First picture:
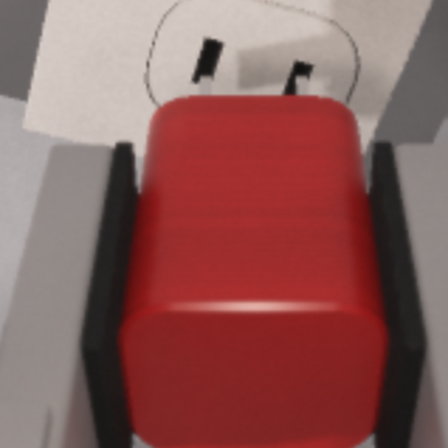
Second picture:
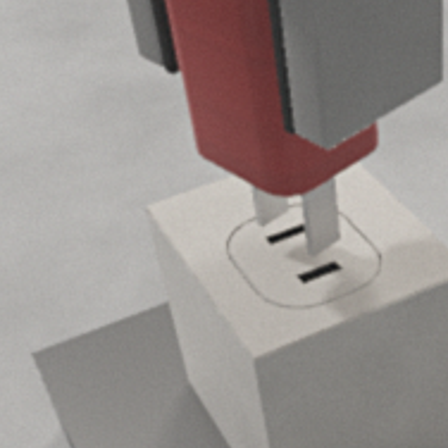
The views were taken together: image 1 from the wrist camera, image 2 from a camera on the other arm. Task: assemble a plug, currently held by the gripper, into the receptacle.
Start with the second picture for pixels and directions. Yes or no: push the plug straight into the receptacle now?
No. Roll the plug 17 degrees clockwise, as seen from its tail end. Then slide it straight in.
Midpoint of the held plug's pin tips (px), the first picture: (253, 94)
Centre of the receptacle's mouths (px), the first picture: (252, 73)
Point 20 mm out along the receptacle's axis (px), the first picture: (251, 160)
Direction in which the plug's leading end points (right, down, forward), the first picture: [0.00, -0.57, 0.82]
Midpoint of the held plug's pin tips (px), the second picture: (298, 233)
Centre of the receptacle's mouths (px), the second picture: (302, 252)
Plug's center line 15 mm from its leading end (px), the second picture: (289, 157)
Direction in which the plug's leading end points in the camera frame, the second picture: [0.05, 0.71, 0.70]
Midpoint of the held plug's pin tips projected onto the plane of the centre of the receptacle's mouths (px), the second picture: (301, 254)
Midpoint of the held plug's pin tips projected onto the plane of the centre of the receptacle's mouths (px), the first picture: (253, 76)
